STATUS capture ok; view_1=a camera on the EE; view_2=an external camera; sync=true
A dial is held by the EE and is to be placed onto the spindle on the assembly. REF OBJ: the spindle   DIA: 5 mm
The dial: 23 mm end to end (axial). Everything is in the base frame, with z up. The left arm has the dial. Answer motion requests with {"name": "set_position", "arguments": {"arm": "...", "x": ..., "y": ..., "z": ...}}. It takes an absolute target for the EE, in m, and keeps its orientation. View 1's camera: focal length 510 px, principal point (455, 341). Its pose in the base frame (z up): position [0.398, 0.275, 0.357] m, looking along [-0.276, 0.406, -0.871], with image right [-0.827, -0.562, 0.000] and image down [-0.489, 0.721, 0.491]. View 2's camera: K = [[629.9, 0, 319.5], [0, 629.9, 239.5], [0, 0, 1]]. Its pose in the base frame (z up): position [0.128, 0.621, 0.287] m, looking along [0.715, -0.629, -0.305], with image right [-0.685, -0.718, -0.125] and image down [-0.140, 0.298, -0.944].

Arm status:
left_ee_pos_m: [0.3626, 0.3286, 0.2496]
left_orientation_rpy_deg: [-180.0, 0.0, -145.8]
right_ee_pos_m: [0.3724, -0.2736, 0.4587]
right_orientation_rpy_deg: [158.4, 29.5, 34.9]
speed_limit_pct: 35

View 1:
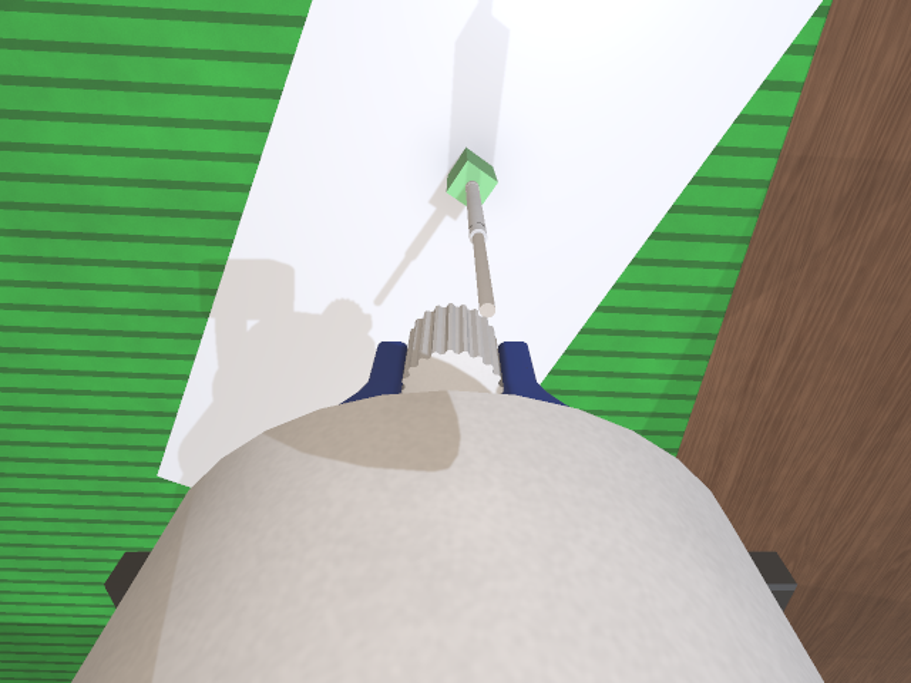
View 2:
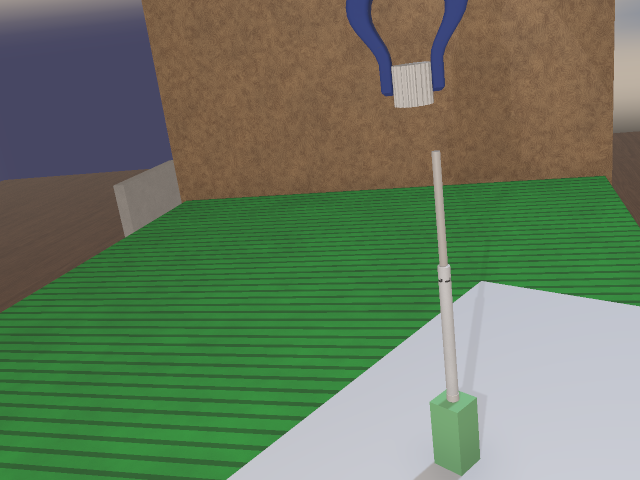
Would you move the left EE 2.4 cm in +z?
{"name": "set_position", "arguments": {"arm": "left", "x": 0.3626, "y": 0.3286, "z": 0.2736}}
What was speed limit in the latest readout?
35%
